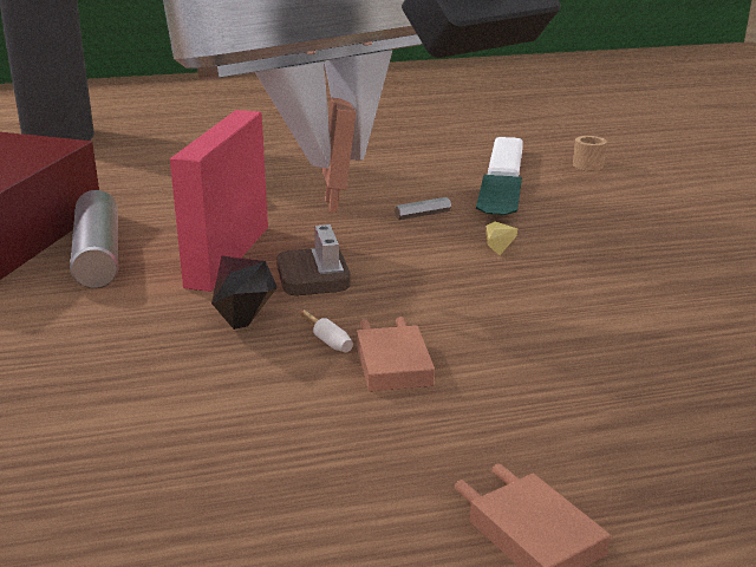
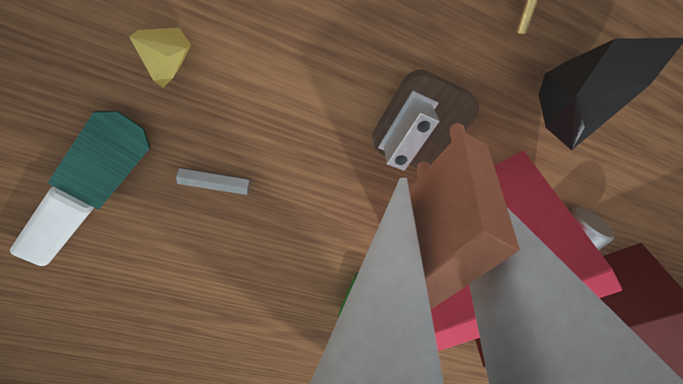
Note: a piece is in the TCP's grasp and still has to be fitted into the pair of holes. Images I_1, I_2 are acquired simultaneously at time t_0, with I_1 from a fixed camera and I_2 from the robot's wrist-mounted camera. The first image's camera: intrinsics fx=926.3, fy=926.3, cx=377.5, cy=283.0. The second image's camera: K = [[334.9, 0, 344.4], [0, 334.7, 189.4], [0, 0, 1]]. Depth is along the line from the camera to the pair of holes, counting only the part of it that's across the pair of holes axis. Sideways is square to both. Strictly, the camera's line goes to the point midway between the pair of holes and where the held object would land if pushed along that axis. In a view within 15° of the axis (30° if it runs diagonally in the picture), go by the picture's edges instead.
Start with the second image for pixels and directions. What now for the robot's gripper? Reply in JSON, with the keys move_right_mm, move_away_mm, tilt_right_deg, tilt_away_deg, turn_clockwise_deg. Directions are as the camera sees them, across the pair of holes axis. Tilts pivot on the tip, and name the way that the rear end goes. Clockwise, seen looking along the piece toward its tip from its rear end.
{"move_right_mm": -9.2, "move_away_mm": 9.1, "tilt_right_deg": 8, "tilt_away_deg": 4, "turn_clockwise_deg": -3}

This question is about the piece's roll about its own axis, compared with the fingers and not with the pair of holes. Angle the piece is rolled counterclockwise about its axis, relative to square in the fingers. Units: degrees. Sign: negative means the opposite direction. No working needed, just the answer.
-28
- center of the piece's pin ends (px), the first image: [330, 206]
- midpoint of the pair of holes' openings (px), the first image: [326, 234]
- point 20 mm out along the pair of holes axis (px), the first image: [325, 200]
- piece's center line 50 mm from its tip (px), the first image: [342, 114]
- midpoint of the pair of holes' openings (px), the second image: [412, 144]
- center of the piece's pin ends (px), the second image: [439, 148]
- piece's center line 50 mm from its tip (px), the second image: [450, 259]
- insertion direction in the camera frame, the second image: [0.00, -0.64, 0.77]
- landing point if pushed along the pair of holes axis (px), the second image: [427, 118]
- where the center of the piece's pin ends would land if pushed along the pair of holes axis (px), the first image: [331, 243]

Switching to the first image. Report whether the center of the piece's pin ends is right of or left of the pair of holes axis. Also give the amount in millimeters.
right, 3 mm
